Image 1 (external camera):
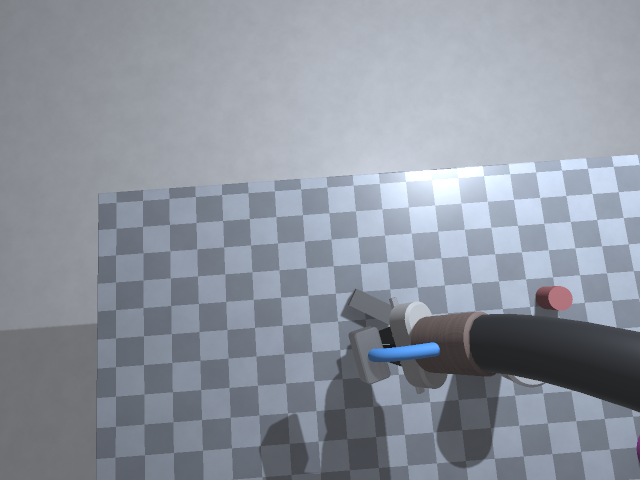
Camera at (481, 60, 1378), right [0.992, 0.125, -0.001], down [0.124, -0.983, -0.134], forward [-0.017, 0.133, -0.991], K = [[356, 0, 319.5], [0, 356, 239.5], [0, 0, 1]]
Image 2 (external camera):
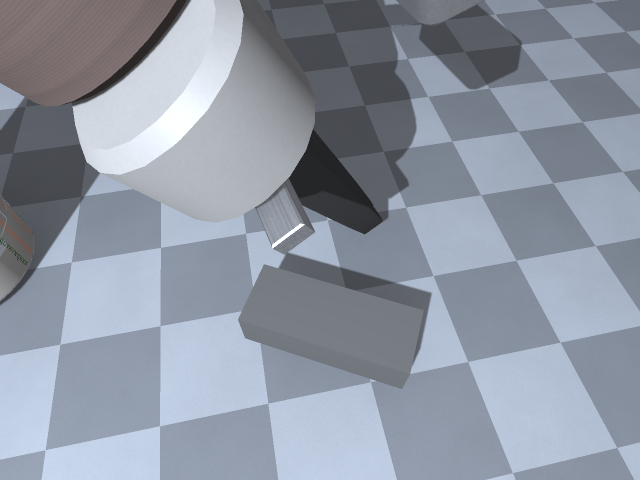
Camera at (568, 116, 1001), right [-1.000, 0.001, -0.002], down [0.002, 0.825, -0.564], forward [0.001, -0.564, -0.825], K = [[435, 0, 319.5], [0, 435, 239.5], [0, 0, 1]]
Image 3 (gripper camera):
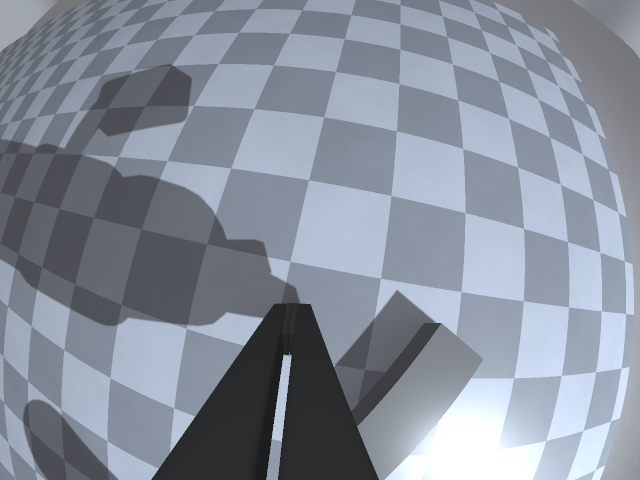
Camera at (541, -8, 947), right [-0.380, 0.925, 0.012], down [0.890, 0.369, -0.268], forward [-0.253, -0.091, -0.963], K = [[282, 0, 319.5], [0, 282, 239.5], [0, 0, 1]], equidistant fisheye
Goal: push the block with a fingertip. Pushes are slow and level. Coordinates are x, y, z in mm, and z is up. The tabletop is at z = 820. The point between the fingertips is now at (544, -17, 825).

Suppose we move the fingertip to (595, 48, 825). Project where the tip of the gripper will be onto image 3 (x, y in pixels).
(384, 461)

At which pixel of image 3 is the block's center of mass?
(405, 403)

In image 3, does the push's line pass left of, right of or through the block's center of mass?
Left of it

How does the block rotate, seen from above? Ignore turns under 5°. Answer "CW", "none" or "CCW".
CCW

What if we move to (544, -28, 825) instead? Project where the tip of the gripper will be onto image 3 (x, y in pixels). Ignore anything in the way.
(270, 303)
